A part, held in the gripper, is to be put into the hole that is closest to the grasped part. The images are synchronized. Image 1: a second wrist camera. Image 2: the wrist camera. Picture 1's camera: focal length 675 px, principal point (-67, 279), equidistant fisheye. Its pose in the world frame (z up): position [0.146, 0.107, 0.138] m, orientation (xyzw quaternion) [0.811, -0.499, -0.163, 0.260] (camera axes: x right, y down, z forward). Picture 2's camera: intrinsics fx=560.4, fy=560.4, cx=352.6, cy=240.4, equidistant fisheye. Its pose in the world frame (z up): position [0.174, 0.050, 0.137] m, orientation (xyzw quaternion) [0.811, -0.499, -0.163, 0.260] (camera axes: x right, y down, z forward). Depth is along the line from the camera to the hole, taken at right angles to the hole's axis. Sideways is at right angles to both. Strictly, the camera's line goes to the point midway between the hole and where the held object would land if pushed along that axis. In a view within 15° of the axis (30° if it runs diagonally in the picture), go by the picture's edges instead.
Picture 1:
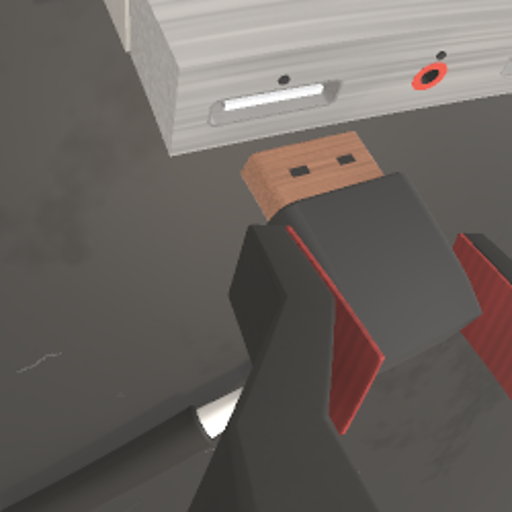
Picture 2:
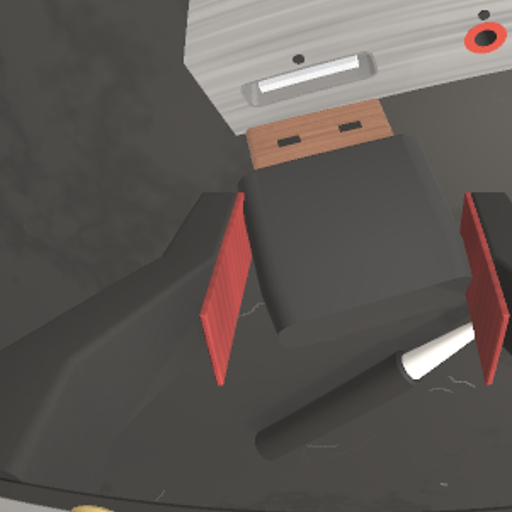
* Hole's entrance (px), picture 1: (276, 102)
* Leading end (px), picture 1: (299, 150)
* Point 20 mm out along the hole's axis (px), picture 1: (324, 208)
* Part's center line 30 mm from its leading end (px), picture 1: (398, 320)
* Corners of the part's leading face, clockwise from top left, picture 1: (250, 152), (356, 129), (341, 149), (237, 175)
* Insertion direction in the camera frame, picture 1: [-0.13, -0.89, 0.43]
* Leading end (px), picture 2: (313, 122)
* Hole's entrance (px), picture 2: (308, 79)
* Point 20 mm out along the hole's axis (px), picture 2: (319, 173)
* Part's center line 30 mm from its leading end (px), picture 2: (366, 281)
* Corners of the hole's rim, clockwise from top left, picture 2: (240, 87), (369, 51), (376, 74), (253, 107)
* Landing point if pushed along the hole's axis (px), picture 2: (308, 79)
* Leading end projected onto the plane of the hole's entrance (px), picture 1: (276, 102)
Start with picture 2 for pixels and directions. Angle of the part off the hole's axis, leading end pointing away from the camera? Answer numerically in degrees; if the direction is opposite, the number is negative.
+2
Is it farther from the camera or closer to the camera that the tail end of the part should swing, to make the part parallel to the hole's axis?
Farther
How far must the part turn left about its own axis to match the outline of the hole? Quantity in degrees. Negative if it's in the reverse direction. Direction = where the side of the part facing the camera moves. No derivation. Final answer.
+13
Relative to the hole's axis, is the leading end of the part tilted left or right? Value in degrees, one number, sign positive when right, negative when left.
-9
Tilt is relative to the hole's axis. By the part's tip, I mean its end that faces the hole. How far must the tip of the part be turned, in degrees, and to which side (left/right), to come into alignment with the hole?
9 degrees, right
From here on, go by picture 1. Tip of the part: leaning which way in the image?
Left
